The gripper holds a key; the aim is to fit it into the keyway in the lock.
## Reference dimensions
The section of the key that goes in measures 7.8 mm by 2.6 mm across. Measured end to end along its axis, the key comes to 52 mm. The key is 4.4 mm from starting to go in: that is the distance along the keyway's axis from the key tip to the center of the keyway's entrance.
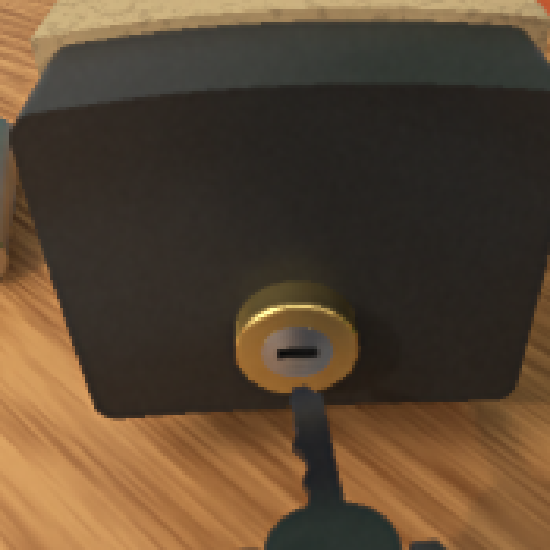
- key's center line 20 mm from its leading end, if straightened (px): (303, 471)
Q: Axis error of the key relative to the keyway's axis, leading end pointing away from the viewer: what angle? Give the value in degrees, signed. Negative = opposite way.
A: 0.0
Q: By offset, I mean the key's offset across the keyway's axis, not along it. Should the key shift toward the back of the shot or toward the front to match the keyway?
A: Toward the front
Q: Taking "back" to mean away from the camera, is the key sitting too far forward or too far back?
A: too far back
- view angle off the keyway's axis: 43.6°
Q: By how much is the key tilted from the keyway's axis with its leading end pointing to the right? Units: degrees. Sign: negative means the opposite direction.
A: -6.3
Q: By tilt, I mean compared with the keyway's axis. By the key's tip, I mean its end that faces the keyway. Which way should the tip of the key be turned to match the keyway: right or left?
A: Right
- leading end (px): (299, 390)
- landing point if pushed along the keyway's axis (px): (298, 374)
